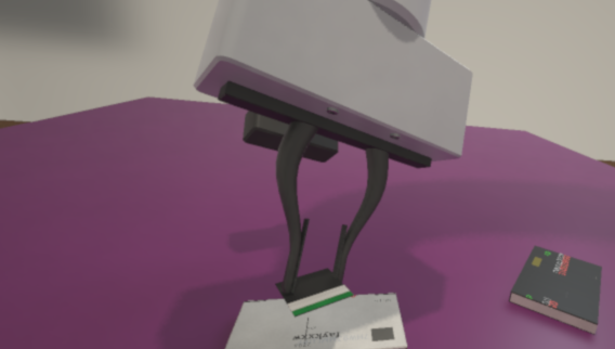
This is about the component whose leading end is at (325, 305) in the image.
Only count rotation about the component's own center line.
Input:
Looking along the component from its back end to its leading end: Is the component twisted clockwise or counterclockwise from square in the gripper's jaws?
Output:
Clockwise

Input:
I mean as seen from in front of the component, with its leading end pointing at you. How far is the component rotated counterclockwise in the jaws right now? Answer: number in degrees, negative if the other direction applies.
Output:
22

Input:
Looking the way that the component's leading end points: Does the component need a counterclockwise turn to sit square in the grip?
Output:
Yes

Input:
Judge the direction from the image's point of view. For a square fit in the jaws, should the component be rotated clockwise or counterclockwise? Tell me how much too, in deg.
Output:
Clockwise, 22°
